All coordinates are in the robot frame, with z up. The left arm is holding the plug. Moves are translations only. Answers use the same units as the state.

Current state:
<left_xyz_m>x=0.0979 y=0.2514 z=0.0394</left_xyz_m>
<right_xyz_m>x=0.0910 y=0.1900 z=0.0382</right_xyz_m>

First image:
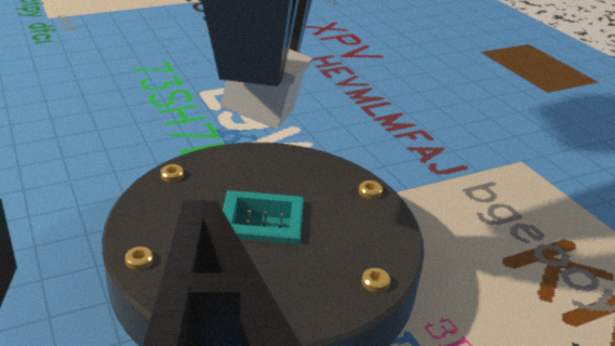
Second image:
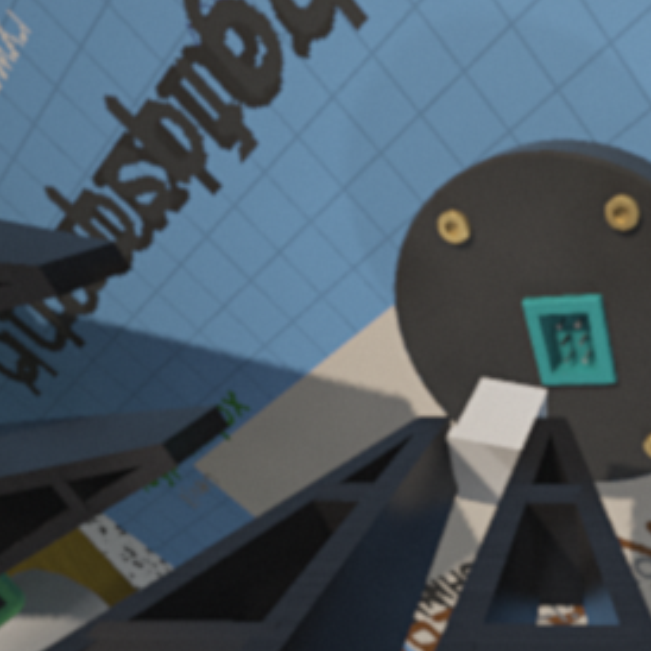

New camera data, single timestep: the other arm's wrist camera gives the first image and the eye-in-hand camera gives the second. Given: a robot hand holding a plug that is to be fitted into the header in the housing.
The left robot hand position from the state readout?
x=0.0979 y=0.2514 z=0.0394

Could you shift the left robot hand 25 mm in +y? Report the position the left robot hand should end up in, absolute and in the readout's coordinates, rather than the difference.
x=0.0979 y=0.2764 z=0.0394
